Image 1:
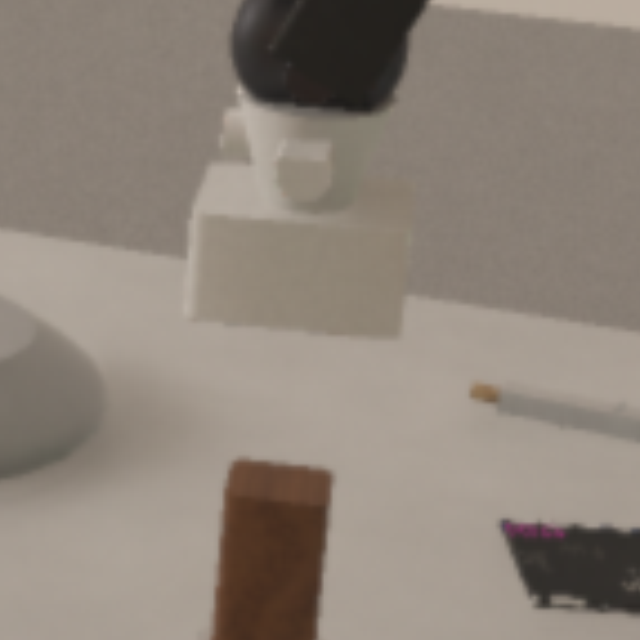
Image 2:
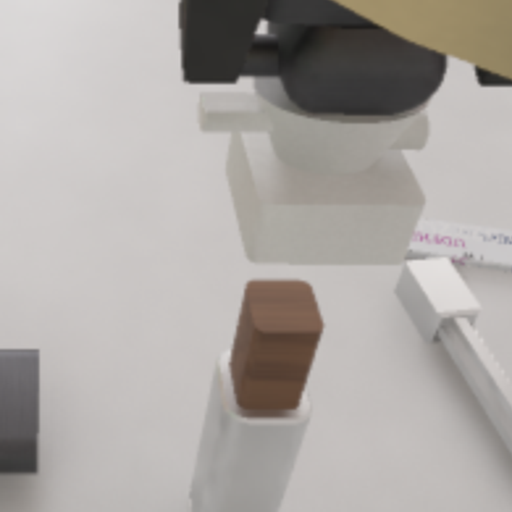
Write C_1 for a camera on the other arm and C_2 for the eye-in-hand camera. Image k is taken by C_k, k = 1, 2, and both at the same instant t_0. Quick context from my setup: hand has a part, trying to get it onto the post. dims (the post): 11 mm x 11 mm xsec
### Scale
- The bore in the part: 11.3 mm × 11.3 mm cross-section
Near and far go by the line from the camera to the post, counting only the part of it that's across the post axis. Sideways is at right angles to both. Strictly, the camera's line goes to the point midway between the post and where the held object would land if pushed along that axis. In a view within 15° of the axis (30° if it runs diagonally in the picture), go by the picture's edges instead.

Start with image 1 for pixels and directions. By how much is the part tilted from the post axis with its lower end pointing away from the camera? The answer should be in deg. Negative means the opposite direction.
0
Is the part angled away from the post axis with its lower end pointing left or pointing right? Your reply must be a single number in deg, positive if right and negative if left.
0
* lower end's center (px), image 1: [296, 300]
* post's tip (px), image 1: [279, 481]
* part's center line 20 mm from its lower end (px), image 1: [314, 112]
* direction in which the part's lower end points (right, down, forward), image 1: [-0.05, 0.96, 0.29]
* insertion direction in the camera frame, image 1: [-0.05, 0.96, 0.29]
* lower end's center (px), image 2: [308, 212]
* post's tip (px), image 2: [284, 305]
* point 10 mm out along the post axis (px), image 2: [295, 261]
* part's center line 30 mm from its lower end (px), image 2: [355, 33]
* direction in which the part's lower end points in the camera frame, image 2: [-0.01, 0.78, 0.62]
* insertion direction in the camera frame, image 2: [-0.01, 0.78, 0.62]
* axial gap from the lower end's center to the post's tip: 20 mm
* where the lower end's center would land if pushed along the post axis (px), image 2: [284, 305]
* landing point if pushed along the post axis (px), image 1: [279, 481]
